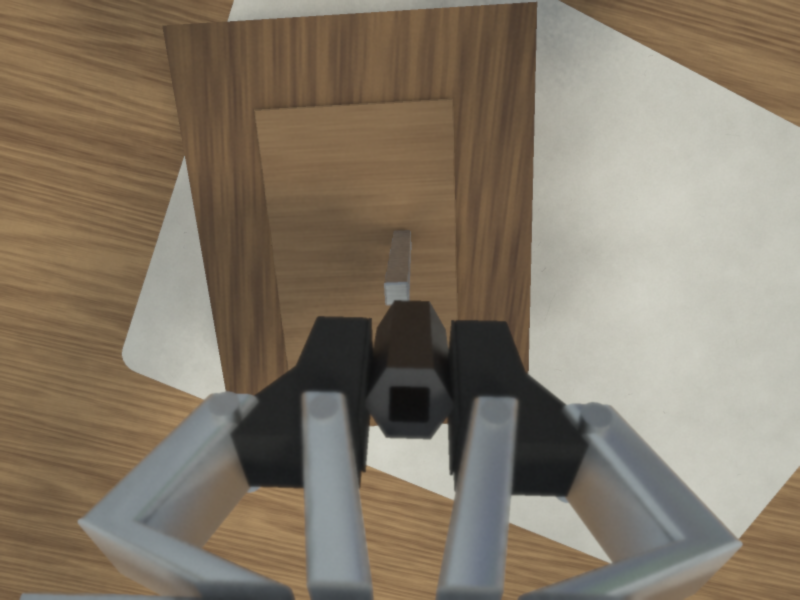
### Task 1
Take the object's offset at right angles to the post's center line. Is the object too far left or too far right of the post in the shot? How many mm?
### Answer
Right, 4.0 mm
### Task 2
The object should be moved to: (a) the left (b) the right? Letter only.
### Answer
a
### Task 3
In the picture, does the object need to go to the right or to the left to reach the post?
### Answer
It needs to go to the left.
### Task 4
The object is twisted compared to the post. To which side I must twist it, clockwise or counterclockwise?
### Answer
Counterclockwise
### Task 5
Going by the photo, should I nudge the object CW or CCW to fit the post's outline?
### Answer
Nudge it 4° CCW.
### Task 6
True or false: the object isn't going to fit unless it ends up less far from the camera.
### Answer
False
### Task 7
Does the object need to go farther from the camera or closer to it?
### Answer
Farther from the camera, by 1.3 mm.
